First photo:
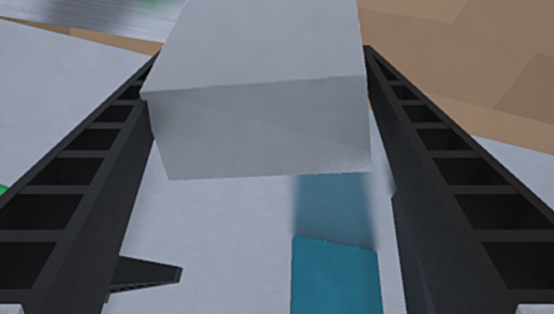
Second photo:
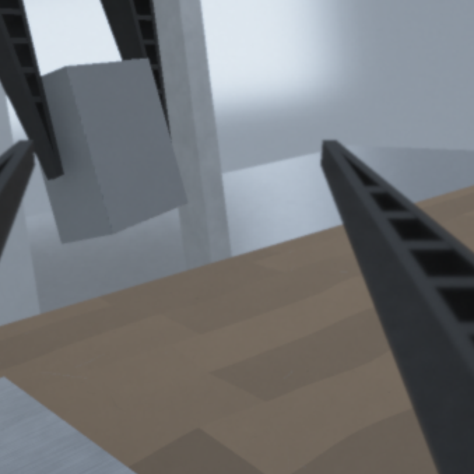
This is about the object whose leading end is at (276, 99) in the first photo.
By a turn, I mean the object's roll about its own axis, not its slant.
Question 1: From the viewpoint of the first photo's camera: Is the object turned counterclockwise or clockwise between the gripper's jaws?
clockwise
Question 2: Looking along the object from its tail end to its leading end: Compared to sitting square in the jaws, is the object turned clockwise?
yes
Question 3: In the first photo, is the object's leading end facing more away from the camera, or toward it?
away
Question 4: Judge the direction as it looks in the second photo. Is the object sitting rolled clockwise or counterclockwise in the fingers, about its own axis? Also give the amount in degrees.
counterclockwise, 5°
